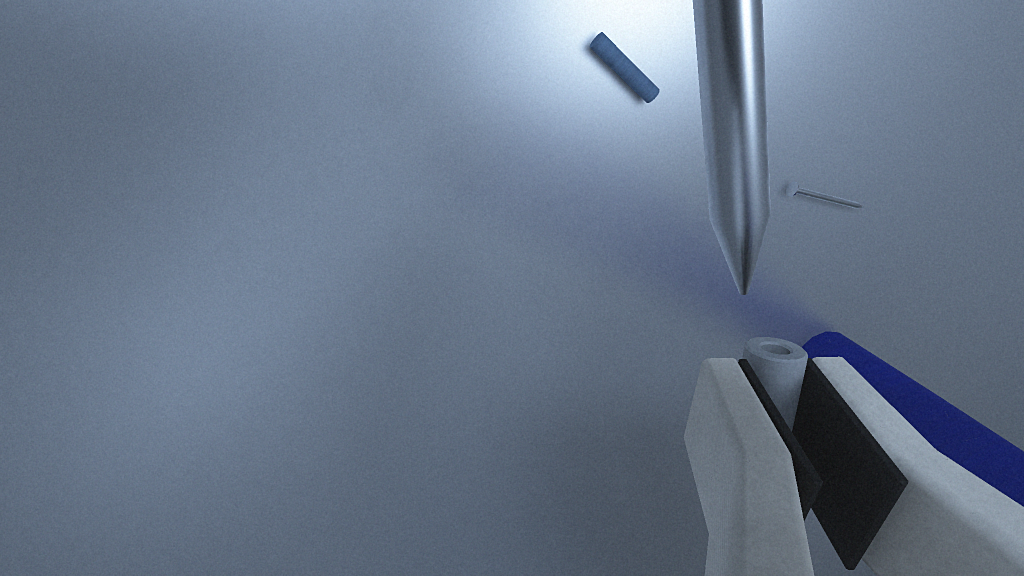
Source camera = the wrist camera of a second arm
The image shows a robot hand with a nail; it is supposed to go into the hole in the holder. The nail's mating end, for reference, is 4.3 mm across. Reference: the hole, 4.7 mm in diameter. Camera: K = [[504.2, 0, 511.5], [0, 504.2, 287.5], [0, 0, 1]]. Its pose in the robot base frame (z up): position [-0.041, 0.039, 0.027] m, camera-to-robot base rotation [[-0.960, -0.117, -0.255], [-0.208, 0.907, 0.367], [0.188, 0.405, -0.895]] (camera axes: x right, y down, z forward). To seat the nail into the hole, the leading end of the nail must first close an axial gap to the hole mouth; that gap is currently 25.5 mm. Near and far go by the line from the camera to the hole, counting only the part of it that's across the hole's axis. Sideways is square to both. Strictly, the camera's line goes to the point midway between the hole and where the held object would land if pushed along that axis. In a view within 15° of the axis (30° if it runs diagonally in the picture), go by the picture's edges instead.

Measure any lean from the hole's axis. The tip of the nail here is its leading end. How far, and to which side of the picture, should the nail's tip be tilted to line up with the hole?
10° to the left
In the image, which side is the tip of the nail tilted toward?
Right
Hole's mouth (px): (775, 347)
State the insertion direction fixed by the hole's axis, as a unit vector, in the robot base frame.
[-0.19, 0.98, 0.09]
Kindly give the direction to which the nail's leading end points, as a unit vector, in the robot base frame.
[-0.38, 0.92, 0.14]
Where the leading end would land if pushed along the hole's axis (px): (703, 542)
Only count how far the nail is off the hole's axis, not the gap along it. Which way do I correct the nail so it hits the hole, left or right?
right
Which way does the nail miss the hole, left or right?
left
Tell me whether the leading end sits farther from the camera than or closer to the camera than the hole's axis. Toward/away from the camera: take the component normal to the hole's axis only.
Closer
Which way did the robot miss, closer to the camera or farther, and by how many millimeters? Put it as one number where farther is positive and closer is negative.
-52 mm
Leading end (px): (743, 293)
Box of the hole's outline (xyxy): [761, 342, 790, 353]
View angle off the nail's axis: 68 degrees
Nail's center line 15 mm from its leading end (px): (732, 97)
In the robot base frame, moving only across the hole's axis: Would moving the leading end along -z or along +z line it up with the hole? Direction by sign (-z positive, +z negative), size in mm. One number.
37
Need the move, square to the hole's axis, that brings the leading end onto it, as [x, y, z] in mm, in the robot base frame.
[-36.1, -3.5, -37.0]
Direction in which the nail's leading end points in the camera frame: [0.20, 0.93, 0.31]
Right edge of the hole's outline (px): (790, 350)
